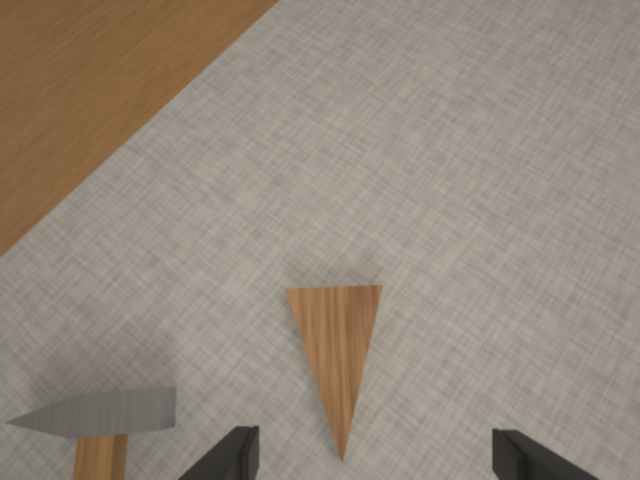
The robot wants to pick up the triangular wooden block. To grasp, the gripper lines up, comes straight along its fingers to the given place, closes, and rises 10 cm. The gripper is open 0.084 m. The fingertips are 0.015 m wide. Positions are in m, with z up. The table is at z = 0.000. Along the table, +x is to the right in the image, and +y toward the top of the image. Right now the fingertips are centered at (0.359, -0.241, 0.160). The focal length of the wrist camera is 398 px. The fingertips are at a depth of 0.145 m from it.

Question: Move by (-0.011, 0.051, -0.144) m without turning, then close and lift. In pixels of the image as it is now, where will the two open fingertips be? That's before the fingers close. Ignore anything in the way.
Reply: (281, 344) and (393, 345)

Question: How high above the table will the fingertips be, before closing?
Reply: 0.016 m

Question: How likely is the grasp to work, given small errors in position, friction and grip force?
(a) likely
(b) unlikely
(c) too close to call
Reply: b

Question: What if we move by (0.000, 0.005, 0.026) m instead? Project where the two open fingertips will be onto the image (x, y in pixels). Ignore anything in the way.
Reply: (246, 440) and (521, 443)

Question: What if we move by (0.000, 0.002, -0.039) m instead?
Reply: (274, 430) and (458, 432)

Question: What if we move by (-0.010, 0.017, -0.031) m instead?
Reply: (250, 395) and (436, 397)

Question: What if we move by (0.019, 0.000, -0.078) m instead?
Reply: (319, 426) and (473, 428)

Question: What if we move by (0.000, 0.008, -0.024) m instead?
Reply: (270, 417) and (467, 419)
